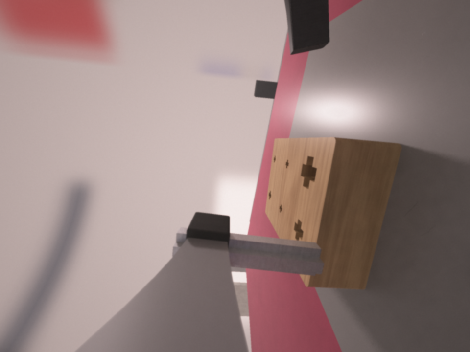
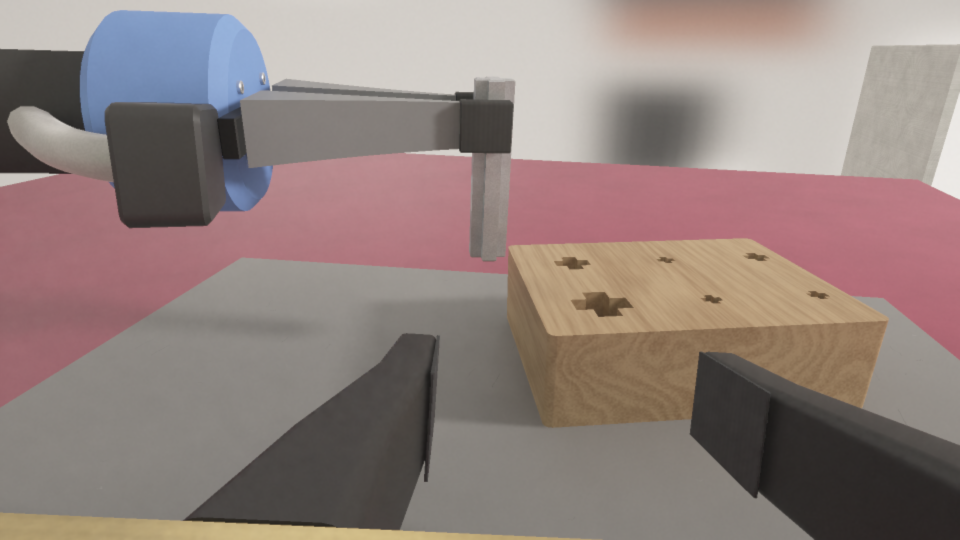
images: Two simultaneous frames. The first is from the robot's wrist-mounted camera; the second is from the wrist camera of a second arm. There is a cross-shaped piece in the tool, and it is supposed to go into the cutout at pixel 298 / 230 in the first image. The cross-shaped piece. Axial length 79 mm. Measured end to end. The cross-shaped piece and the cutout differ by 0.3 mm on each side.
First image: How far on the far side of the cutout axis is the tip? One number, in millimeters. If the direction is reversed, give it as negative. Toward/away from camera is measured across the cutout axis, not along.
-39

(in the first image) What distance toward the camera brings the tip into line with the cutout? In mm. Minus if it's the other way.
-39

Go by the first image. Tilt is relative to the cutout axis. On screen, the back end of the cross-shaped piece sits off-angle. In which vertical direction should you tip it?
Down

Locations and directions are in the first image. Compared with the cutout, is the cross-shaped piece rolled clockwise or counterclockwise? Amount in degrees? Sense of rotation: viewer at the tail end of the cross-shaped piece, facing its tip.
counterclockwise, 0.5 deg

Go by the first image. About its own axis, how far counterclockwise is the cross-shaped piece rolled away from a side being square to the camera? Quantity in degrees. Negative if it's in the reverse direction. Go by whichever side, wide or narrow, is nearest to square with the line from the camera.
-32.2

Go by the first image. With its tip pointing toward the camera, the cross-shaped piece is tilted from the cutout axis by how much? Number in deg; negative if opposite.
0.1

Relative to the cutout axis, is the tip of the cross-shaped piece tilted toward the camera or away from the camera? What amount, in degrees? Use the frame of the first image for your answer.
toward, 0.1 deg

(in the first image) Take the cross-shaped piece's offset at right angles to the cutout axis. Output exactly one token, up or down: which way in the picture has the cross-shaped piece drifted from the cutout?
down

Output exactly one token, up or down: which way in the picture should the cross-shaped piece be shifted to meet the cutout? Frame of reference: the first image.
up
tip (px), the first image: (316, 259)
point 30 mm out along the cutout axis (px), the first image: (261, 228)
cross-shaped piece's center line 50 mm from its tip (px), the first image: (228, 249)
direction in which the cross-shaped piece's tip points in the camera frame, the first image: [0.99, 0.12, 0.03]
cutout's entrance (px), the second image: (572, 263)
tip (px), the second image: (487, 255)
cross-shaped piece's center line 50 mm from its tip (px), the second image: (491, 147)
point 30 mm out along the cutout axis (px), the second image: (576, 202)
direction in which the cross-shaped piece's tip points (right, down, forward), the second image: [-0.04, 0.92, 0.40]
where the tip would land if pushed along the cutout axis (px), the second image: (486, 269)
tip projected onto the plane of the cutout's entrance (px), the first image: (328, 259)
